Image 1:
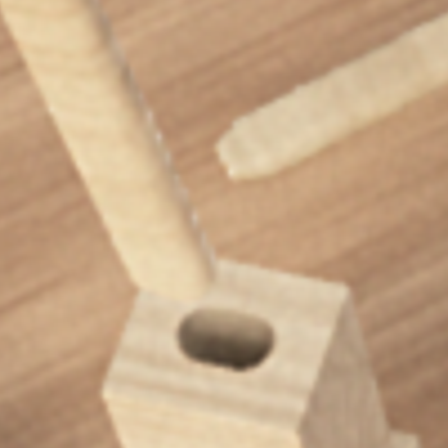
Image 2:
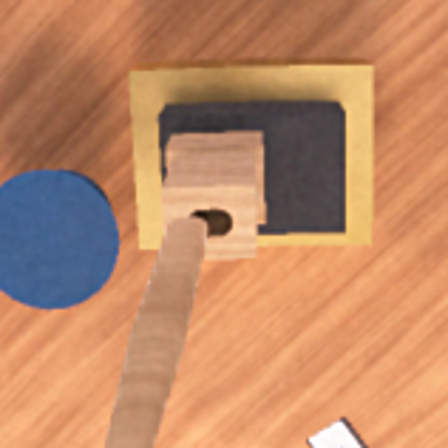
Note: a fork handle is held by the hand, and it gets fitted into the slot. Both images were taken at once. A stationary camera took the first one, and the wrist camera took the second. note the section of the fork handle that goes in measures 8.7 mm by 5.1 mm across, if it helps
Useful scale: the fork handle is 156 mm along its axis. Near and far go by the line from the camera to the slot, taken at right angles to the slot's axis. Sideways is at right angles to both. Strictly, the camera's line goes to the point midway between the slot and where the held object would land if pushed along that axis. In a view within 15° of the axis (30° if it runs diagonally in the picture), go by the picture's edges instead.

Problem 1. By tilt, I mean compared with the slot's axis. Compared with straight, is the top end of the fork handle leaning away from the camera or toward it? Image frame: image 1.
Toward

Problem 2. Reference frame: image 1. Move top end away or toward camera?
away

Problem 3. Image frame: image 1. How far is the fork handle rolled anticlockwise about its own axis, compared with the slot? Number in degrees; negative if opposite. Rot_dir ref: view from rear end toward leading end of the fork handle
+2

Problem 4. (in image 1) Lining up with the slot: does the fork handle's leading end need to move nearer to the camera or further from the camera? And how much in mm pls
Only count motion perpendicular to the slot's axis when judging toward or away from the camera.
3.6 mm nearer

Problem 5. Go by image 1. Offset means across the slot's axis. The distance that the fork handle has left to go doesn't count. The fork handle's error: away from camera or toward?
Away from the camera.

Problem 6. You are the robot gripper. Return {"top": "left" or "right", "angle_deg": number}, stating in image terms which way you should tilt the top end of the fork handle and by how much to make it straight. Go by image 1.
{"top": "right", "angle_deg": 3}

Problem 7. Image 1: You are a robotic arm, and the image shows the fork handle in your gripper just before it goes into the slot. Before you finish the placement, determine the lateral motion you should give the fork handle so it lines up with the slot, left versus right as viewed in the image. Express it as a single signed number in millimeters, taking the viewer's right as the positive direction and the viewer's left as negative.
+2.3 mm

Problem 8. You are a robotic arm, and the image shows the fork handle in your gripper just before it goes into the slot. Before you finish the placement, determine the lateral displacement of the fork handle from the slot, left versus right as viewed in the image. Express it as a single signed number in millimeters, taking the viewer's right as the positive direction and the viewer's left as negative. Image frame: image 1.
-2.3 mm
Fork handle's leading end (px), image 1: [182, 285]
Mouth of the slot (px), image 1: [225, 338]
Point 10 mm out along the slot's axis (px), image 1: [209, 289]
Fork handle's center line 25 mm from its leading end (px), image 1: [127, 168]
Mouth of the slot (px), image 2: [209, 223]
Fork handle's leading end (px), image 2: [189, 224]
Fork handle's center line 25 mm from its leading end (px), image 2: [177, 265]
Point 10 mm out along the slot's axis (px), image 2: [207, 235]
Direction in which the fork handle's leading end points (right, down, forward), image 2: [0.06, -0.52, 0.85]
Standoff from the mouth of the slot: 6.2 mm
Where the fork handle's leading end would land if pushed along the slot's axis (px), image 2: [190, 216]
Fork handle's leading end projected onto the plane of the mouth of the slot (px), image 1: [192, 316]

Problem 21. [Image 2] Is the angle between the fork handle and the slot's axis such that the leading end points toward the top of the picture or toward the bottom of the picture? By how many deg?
3° up

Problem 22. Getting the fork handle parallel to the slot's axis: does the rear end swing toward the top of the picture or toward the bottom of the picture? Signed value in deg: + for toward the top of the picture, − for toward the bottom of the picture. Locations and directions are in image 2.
+3
